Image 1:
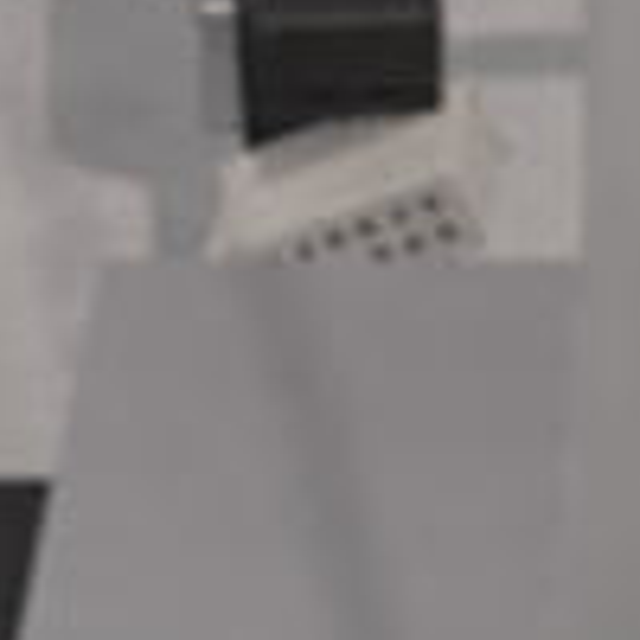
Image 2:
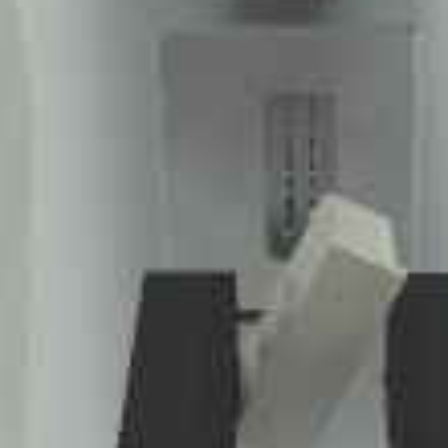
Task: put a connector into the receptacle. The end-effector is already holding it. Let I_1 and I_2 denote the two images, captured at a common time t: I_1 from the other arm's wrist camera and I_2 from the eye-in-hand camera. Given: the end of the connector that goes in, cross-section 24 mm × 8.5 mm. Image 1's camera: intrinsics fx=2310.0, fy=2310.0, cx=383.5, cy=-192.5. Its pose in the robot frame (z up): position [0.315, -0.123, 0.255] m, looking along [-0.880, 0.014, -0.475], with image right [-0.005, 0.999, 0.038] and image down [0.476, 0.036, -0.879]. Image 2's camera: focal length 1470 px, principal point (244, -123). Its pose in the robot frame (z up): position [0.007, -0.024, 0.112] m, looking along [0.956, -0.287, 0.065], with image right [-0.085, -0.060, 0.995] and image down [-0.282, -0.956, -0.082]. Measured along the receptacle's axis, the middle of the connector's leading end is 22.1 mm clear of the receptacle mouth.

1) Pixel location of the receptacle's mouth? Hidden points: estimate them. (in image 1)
(376, 429)
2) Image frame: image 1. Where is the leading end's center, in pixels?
(343, 254)
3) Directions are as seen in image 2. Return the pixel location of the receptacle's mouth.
(300, 178)
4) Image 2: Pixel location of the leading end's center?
(314, 289)
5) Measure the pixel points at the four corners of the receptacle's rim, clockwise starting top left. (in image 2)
(264, 93), (335, 93), (336, 260), (267, 260)
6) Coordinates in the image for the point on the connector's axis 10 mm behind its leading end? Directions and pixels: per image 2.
(315, 330)
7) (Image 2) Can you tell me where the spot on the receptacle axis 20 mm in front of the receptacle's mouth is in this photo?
(301, 258)
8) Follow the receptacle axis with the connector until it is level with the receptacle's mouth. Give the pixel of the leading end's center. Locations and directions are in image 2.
(312, 197)
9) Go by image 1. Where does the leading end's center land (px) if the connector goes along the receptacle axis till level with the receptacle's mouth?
(338, 413)
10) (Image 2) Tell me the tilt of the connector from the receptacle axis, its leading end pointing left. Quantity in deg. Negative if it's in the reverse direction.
0.4
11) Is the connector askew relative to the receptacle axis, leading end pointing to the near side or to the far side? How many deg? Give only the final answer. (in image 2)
6.0° to the far side
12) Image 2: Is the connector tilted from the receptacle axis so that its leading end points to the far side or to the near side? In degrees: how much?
6.0° to the far side
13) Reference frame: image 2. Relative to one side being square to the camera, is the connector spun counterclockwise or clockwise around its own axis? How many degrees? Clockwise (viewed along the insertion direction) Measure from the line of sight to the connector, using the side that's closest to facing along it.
28.0° clockwise
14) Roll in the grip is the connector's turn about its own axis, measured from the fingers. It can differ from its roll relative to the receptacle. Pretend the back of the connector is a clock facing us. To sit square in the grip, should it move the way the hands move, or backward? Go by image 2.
It should move backward, 26.4°.
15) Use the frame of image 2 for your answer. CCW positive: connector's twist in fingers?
-26.4°
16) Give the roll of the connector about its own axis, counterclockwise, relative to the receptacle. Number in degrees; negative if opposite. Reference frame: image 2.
-26.5
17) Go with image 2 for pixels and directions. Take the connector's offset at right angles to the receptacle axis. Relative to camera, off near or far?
Far
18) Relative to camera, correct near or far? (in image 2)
Near
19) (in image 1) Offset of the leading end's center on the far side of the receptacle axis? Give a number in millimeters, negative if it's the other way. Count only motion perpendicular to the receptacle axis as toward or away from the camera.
-1
